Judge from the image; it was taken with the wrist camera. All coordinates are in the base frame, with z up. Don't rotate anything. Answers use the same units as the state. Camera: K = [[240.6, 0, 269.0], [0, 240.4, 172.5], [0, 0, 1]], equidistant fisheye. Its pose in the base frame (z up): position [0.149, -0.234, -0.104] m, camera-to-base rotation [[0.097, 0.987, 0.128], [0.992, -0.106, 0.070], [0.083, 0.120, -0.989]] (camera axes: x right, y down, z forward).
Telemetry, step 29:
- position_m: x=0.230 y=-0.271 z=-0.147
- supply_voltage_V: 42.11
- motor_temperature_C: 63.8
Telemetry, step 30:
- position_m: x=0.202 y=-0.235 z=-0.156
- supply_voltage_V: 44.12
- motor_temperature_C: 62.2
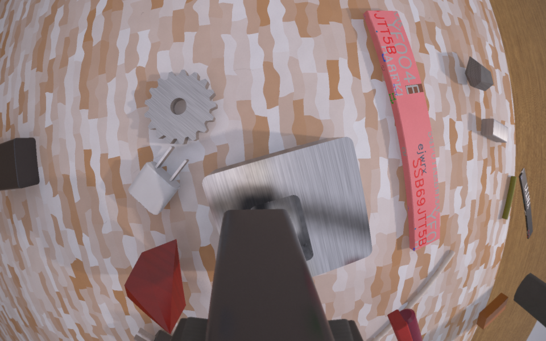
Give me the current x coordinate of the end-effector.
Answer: 0.202 m

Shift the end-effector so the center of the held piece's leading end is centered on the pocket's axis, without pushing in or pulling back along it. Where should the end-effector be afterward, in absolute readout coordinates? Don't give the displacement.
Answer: x=0.208 y=-0.220 z=-0.156

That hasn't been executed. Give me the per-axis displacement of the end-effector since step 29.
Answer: x=-0.028 y=0.036 z=-0.009
